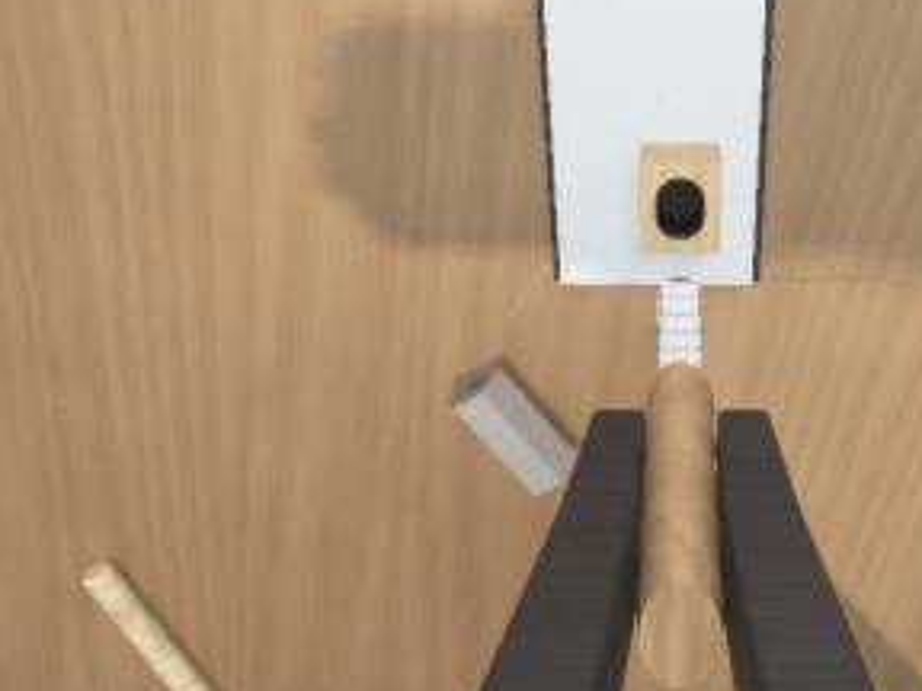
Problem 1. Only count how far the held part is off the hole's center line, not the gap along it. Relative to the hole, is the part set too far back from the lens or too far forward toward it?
Too far back from the lens, 5.6 mm.

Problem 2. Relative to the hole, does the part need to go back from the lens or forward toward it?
Forward toward the lens, 5.6 mm.

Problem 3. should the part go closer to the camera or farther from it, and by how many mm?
closer to the camera, 5.6 mm
